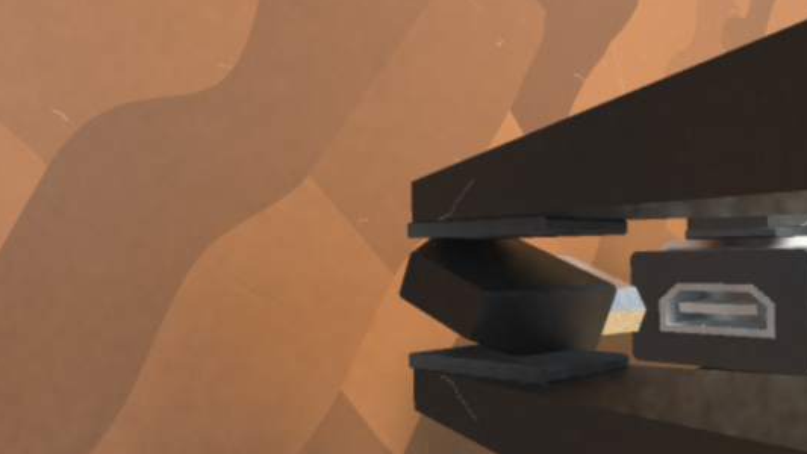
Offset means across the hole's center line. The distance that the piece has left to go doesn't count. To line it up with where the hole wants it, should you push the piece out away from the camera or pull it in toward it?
Pull in
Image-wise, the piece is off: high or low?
High
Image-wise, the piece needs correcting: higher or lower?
Lower
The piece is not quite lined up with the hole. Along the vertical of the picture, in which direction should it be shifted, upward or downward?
Downward
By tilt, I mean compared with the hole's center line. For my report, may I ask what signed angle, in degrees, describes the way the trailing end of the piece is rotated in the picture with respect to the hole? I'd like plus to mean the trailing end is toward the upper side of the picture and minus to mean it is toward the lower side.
+2°
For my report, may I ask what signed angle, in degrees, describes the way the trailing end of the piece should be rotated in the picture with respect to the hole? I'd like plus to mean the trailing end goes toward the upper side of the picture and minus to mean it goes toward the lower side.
-2°
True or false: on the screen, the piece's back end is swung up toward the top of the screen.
True
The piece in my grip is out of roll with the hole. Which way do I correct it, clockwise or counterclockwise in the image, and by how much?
Counterclockwise, by 22°.
